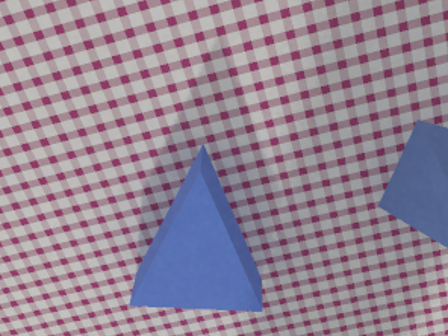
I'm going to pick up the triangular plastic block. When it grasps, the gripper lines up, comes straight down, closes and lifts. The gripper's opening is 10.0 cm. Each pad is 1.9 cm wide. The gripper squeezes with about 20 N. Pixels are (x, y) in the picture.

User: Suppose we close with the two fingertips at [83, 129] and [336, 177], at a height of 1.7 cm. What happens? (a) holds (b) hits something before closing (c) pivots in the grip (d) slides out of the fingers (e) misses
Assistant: a
